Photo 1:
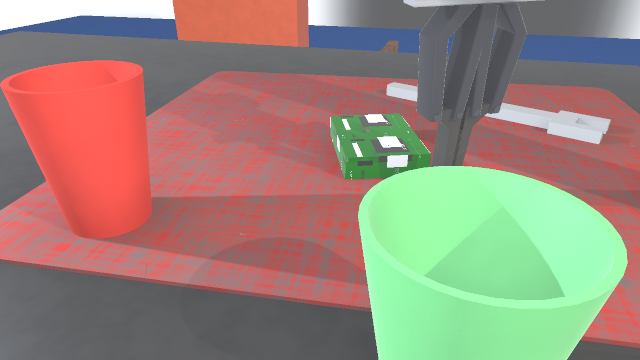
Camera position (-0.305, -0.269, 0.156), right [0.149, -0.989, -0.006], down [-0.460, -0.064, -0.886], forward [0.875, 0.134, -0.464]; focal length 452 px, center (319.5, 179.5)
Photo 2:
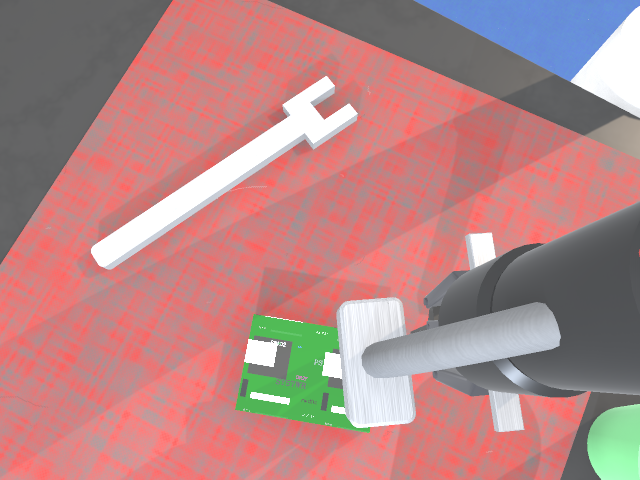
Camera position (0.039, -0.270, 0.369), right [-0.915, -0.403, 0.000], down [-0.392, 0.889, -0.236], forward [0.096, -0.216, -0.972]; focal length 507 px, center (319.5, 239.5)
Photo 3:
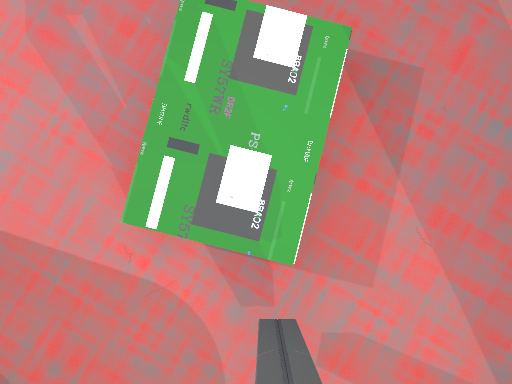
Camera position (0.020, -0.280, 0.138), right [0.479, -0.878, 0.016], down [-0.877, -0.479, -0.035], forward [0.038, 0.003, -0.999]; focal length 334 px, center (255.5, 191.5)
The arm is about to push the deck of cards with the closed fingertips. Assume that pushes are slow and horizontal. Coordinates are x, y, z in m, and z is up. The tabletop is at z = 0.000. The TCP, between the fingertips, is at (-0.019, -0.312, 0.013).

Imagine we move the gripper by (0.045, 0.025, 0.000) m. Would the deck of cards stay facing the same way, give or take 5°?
No
